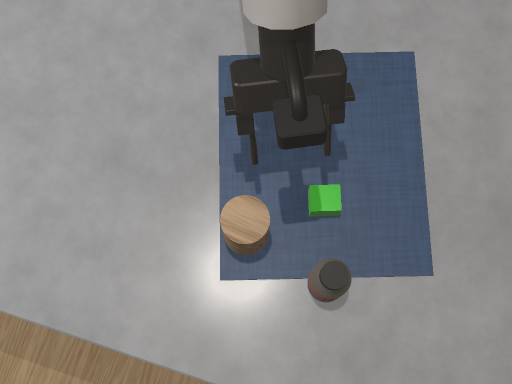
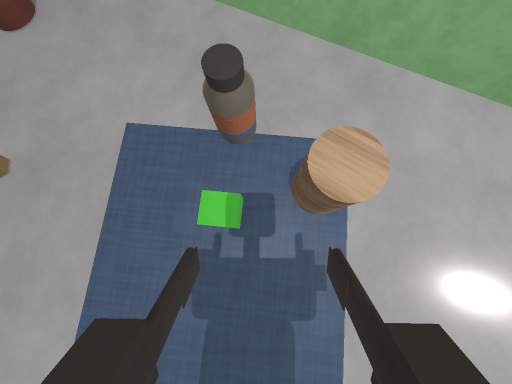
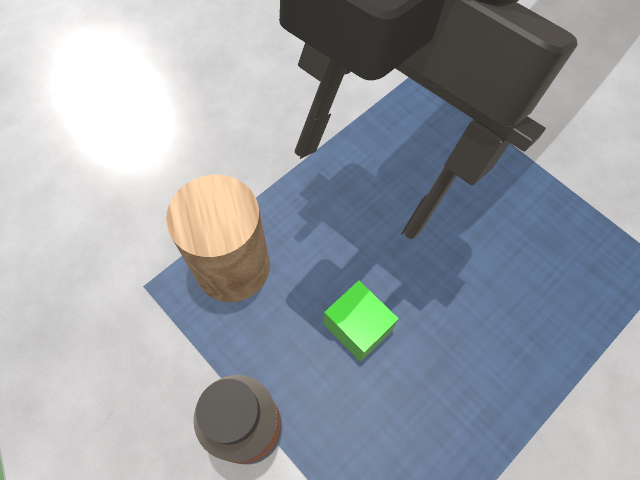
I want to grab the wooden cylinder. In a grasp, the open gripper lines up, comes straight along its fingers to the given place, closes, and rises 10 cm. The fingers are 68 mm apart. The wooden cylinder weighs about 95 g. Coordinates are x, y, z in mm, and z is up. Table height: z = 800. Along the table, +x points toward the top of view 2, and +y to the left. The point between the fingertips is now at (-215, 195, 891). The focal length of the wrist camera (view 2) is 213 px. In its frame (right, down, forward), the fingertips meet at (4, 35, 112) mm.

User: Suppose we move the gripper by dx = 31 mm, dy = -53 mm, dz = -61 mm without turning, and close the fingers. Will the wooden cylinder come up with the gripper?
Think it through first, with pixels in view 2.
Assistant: Open fingertips: (285, 211) and (368, 211)
Their height above the table: 30 mm
Way in: clear.
The fingers overlap it by 12 mm from their tips.
They only catch its edge, so the first finger pushes it aside.
Answer: No
